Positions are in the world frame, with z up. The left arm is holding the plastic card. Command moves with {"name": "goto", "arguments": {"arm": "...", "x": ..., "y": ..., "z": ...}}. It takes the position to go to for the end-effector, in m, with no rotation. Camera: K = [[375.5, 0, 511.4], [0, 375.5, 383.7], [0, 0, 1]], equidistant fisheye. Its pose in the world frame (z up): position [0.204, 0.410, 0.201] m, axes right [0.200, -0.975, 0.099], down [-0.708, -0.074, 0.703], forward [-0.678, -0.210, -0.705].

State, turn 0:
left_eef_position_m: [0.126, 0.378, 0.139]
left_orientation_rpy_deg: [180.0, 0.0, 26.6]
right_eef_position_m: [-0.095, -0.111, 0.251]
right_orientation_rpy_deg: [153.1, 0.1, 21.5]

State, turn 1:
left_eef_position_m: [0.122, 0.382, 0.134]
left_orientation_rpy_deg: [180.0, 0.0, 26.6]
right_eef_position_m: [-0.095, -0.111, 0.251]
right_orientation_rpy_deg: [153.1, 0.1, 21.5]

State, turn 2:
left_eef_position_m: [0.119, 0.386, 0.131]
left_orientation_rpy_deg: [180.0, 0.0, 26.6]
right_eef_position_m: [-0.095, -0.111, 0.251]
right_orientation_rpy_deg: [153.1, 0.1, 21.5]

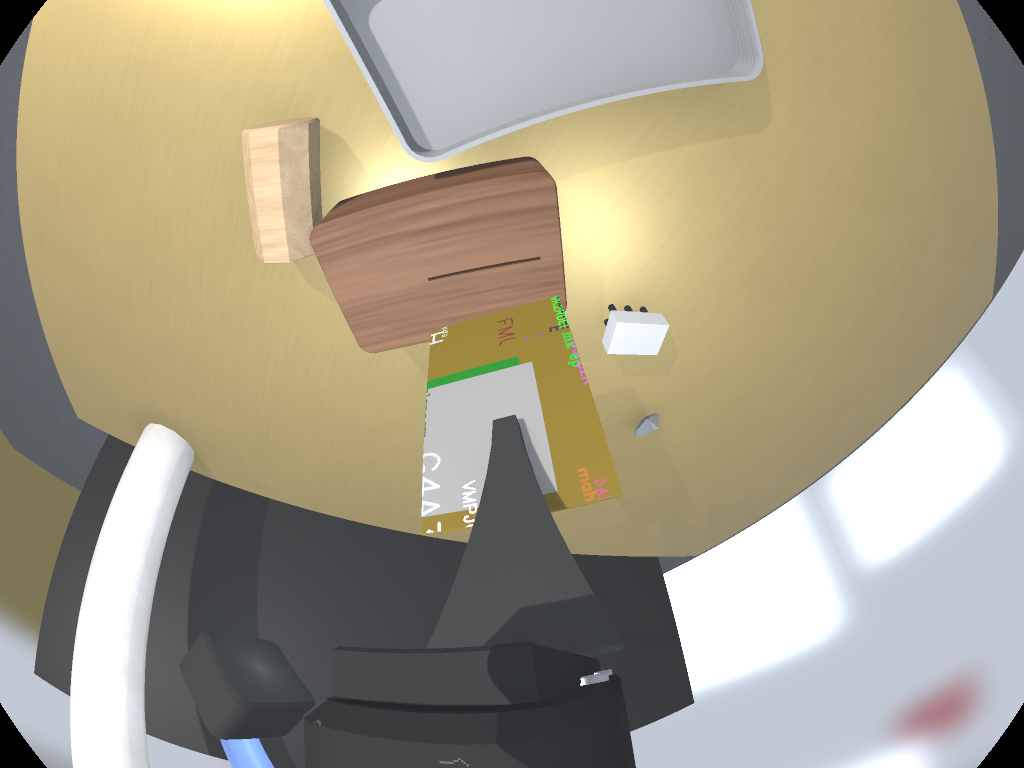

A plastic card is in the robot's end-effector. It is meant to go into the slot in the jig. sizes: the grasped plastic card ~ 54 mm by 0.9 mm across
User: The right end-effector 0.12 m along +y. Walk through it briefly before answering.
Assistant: Now at [-0.095, -0.111, 0.251]
Move by [0.000, 0.120, 0.000]
x: -0.095 + 0.000 = -0.095
y: -0.111 + 0.120 = 0.009
z: 0.251 + 0.000 = 0.251
=> {"name": "goto", "arguments": {"arm": "right", "x": -0.095, "y": 0.009, "z": 0.251}}

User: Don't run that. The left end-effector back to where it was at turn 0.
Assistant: {"name": "goto", "arguments": {"arm": "left", "x": 0.126, "y": 0.378, "z": 0.139}}

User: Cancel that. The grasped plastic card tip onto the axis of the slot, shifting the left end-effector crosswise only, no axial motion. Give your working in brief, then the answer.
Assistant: Now at [0.119, 0.386, 0.131]
Move by [0.002, 0.003, 0.000]
x: 0.119 + 0.002 = 0.121
y: 0.386 + 0.003 = 0.389
z: 0.131 + 0.000 = 0.131
=> {"name": "goto", "arguments": {"arm": "left", "x": 0.121, "y": 0.389, "z": 0.131}}
